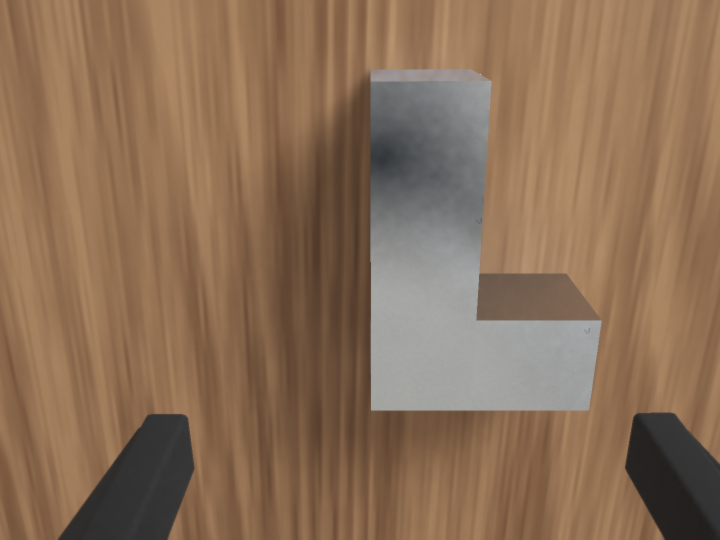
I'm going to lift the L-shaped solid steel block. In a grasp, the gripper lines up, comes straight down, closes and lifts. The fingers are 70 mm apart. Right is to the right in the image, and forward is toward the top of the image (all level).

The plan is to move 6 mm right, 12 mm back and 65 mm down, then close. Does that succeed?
No

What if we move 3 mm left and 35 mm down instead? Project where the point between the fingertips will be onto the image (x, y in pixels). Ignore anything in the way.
(386, 340)

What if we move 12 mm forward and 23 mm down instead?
(403, 315)

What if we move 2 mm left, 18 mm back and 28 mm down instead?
(389, 432)

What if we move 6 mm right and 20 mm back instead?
(440, 539)
